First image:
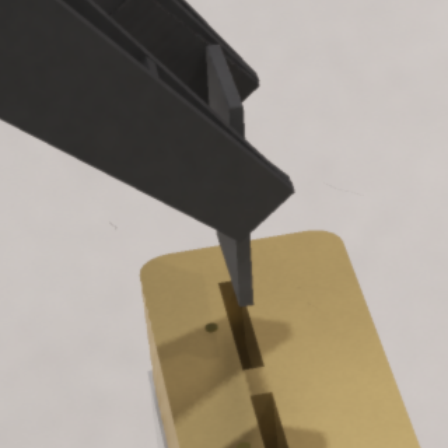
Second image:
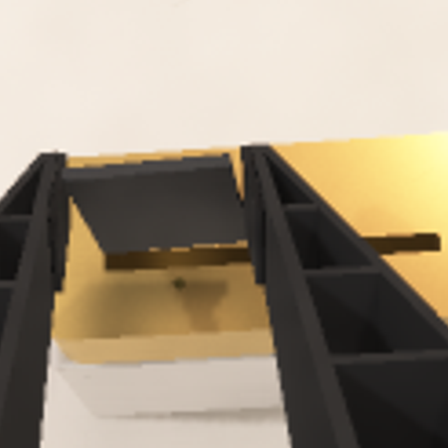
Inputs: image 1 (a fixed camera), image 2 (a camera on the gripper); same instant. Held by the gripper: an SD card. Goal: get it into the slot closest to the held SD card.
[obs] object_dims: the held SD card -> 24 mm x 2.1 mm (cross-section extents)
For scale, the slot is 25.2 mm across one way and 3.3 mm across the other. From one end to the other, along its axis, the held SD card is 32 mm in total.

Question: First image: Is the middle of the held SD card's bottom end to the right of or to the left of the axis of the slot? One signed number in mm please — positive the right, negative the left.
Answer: 0.0

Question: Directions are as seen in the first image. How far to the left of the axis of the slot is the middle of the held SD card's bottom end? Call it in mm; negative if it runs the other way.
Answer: 0.0

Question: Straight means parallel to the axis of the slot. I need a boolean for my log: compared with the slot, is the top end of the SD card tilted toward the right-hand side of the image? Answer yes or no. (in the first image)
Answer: yes

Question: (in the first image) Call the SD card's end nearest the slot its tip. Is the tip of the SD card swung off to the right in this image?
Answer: No.

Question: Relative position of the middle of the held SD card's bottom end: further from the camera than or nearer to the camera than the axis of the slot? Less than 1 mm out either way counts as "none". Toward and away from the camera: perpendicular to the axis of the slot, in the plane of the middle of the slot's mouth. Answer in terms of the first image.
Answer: none

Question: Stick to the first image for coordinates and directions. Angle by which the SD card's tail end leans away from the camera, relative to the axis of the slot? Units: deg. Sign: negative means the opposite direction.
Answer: 4.5

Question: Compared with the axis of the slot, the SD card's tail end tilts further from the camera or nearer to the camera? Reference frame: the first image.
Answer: Further
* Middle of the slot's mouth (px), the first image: (240, 323)
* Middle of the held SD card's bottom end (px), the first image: (234, 270)
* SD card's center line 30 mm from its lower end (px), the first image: (224, 87)
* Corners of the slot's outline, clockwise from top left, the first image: (217, 283), (238, 279), (264, 366), (242, 370)
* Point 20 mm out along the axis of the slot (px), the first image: (228, 211)
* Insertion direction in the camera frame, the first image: [0.02, 0.88, 0.48]
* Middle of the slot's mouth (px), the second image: (178, 258)
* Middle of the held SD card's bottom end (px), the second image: (176, 242)
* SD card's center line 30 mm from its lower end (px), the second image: (147, 172)
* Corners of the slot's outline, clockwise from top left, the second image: (103, 253), (252, 244), (253, 263), (104, 272)
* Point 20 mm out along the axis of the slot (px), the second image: (170, 224)
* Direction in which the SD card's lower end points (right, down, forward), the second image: [0.20, 0.40, 0.90]
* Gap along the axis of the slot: 9.7 mm
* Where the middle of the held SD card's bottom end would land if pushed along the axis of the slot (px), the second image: (179, 258)
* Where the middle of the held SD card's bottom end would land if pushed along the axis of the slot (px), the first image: (240, 324)
